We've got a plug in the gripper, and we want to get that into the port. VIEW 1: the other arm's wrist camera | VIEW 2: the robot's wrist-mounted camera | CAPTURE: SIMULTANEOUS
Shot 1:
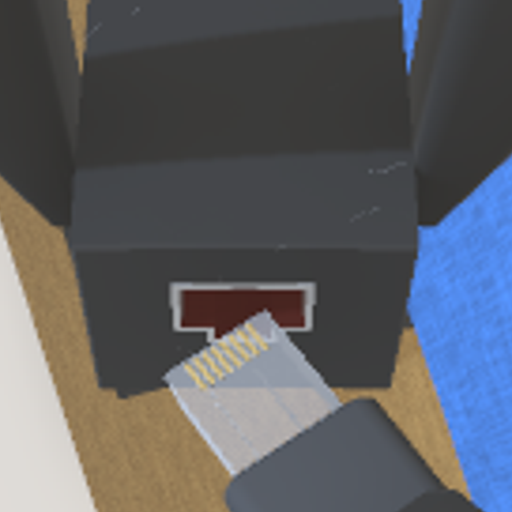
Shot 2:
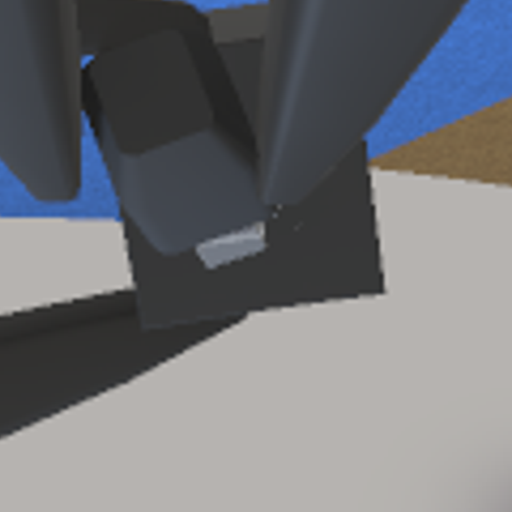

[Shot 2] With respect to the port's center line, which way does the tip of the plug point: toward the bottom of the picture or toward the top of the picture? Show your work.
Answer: Tip at [220, 213]
30 mm back along its center line: [164, 115]
If it were straight, that would be at [231, 279]
The difference has a component of 154.9 px toward the top of the picture
At about 10.4 px/mm, that's 154.9 / 10.4 = 14.9 mm
Its rear end leans asin(14.9 / 30) = 30° that way, so its tip points toward the bottom of the picture
So: Down

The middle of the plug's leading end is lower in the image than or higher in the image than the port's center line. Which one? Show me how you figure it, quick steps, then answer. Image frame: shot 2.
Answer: Tip at [220, 213], port at [216, 185]
Gap along the axis ≈ 5.9 mm
Pushed straight in, it lands at [218, 202]
Its miss has a component of 17.1 px toward the bottom of the picture
Scale that way ≈ 8.47 px/mm
Offset = 17.1 / 8.47 = 2.0 mm
So: Lower

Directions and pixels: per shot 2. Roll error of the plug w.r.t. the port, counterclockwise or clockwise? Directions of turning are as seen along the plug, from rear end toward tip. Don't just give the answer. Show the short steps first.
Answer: Across its tip, its midline runs from [182, 227] to [258, 199]
Matched to the port, that would run from [180, 219] to [260, 206]
So it's rolled about 12° counterclockwise
So: Counterclockwise

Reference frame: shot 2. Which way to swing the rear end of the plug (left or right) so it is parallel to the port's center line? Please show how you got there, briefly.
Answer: Tip at [220, 213]
30 mm back along its center line: [164, 115]
If it were straight, that would be at [231, 279]
The difference has a component of 65.9 px left
At about 11.1 px/mm, that's 65.9 / 11.1 = 5.9 mm
Its rear end leans asin(5.9 / 30) = 11° that way, so its tip points right
So: Right
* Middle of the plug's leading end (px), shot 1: [221, 358]
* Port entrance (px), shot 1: [242, 308]
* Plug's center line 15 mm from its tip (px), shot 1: [305, 466]
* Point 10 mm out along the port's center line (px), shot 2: [219, 203]
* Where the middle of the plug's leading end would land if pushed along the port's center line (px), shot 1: [222, 307]

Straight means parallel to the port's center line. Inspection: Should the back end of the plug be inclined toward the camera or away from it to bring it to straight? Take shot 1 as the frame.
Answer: The back end should be inclined 8° away from the camera.

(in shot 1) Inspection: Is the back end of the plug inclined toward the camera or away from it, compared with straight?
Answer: The back end is inclined 8° toward the camera.

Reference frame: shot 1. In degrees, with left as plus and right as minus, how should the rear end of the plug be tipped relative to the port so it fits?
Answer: +31°
